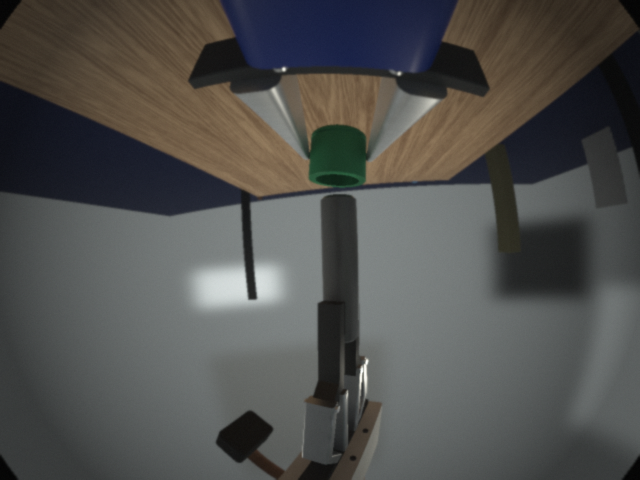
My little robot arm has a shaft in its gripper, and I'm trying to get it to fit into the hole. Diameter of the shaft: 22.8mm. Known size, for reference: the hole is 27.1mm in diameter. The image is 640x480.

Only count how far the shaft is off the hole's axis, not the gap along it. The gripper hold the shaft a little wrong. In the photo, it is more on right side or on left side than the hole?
Right side

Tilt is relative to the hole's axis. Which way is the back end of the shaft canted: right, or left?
It's canted right.

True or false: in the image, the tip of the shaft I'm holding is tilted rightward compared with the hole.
False

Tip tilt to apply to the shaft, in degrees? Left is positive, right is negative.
-5°
